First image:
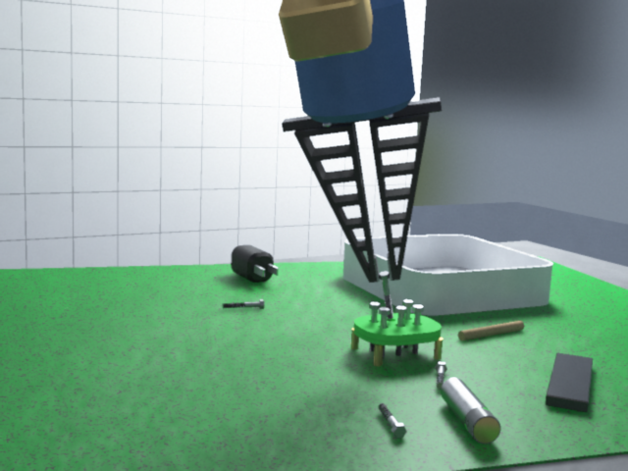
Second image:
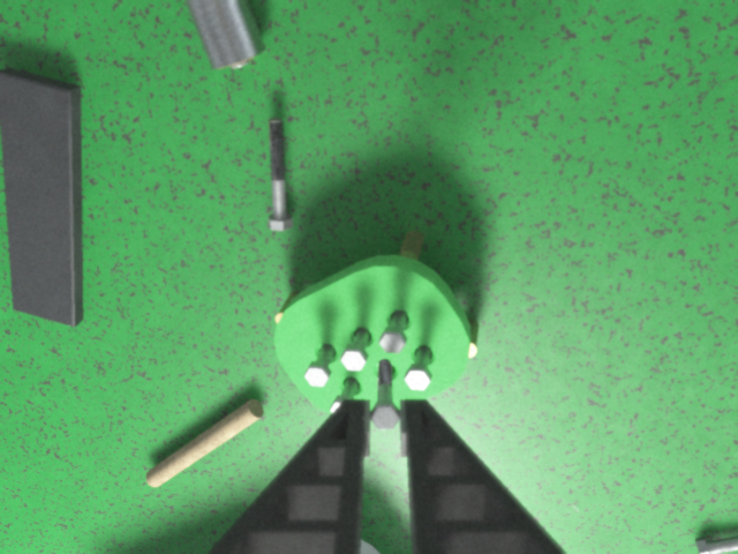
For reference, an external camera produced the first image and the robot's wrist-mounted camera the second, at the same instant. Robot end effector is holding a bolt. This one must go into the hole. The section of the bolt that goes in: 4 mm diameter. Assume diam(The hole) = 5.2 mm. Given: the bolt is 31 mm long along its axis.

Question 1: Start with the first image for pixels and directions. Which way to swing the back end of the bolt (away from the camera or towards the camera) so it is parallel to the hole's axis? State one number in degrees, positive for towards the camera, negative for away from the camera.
-11

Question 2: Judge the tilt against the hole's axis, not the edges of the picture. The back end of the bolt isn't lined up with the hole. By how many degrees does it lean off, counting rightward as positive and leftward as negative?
-11°

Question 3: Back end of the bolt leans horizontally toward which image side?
Left

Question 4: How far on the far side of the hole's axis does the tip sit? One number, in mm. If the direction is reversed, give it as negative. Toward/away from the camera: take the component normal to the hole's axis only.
-3.9

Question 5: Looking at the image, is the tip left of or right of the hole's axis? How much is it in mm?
0.2 mm left

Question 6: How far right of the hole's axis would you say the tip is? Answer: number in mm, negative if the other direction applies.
-0.2
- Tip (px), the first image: x=390, y=317
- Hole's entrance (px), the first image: x=390, y=319
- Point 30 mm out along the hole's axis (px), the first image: x=393, y=273
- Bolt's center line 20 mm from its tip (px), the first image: x=386, y=289
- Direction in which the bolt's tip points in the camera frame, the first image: [0.16, 0.93, 0.34]
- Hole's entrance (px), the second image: x=386, y=371
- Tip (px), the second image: x=384, y=364
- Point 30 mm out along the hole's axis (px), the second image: x=364, y=443
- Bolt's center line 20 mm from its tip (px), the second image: x=385, y=397
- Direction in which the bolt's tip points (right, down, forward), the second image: [0.02, -0.28, 0.96]
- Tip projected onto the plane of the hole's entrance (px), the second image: x=386, y=359
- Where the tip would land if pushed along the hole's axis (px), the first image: x=390, y=321

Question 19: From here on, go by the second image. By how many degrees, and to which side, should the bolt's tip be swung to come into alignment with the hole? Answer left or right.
7 degrees, right

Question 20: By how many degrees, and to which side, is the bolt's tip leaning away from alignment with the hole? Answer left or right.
7 degrees, left

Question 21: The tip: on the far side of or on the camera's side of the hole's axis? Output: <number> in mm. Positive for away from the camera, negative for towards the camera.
-3.8

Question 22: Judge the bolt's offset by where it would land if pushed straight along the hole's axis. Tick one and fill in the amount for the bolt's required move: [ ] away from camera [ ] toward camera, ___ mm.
Away from camera, 3.8 mm
